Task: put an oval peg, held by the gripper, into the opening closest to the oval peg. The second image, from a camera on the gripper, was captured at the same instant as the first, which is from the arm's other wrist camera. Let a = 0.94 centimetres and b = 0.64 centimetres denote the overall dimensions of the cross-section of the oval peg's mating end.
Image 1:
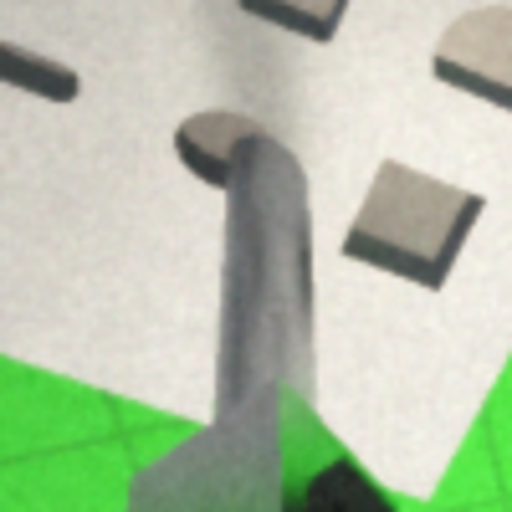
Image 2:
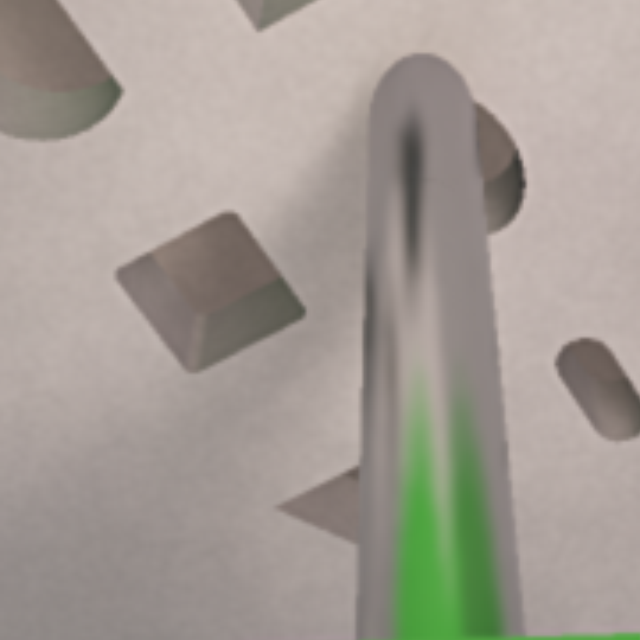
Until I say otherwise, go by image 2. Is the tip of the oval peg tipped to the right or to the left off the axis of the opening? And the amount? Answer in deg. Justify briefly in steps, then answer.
Tip at (422, 121)
30 mm back along its center line: (433, 418)
If it were straight, that would be at (433, 418)
The difference has a component of 0.0 px to the right
At about 22.61 px/mm, that's 0.0 / 22.61 = 0.0 mm
Its rear end leans asin(0.0 / 30) = 0° that way
Answer: 0°

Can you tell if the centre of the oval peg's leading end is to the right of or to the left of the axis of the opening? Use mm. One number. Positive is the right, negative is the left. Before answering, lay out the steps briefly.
Tip at (422, 121), opening at (454, 164)
Gap along the axis ≈ 1.1 mm
Pushed straight in, it lands at (422, 113)
Its miss has a component of 29.6 px to the left
Scale that way ≈ 16.78 px/mm
Offset = 29.6 / 16.78 = 1.8 mm
Answer: -1.8

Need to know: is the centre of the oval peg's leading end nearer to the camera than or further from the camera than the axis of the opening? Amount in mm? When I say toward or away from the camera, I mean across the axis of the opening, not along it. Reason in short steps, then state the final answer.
Image 2: tip at (422, 121), opening at (454, 164)
Image 1: tip at (269, 174), opening at (230, 152)
Let g be the gap along the axis, d the offset away from image 2's camera, and s the offset to the right in image 2
s ≈ -1.8 mm
In image 2 it looks -2.6 mm out along the axis: 0.46 g + 0.89 d + 0.02 s = -2.6
In image 1 it looks 1.6 mm out along the axis: 0.4 g - 0.66 d + 0.64 s = 1.6
Solving: g = 1.1 mm, d = -3.5 mm
Answer: nearer, 3.5 mm

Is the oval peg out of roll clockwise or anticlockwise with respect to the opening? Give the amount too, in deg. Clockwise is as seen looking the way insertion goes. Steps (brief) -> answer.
Across its tip, its midline runs from (378, 123) to (466, 120)
Matched to the opening, that would run from (385, 142) to (461, 101)
So it's rolled about 29° clockwise
Answer: clockwise, 29°

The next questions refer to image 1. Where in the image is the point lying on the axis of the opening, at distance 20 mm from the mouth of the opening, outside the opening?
(224, 250)

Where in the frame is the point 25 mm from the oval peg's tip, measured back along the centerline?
(268, 302)

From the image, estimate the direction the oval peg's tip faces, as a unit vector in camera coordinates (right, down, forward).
[-0.09, -0.61, 0.79]

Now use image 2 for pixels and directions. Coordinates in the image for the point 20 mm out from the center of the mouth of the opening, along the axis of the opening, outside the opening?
(466, 346)

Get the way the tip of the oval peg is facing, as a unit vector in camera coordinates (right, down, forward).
[-0.02, -0.41, 0.91]

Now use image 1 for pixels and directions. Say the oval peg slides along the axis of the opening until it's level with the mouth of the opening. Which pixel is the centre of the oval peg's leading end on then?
(269, 169)

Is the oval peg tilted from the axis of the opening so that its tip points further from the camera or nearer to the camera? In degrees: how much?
0°

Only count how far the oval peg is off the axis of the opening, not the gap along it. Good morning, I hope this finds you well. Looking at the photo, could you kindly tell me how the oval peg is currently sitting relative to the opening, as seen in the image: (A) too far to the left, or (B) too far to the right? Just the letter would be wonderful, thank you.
B

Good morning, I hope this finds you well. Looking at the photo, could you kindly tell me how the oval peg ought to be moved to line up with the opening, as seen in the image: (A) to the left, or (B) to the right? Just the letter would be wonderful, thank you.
A
